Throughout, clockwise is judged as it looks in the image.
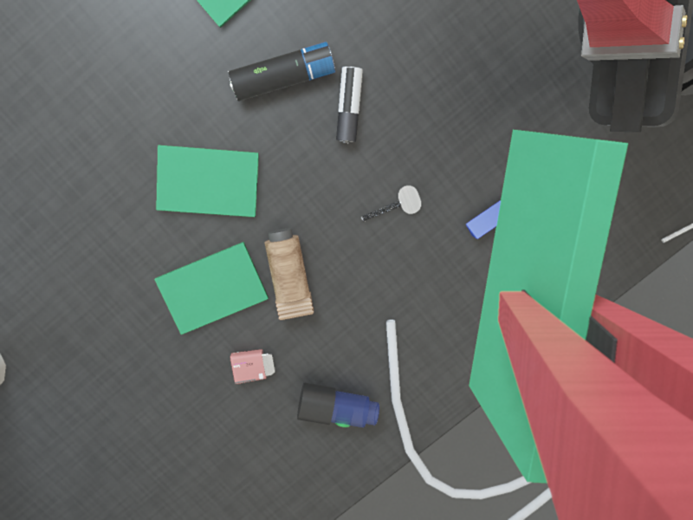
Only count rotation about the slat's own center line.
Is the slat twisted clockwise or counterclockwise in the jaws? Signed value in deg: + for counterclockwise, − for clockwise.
-7
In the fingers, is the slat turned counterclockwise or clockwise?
clockwise
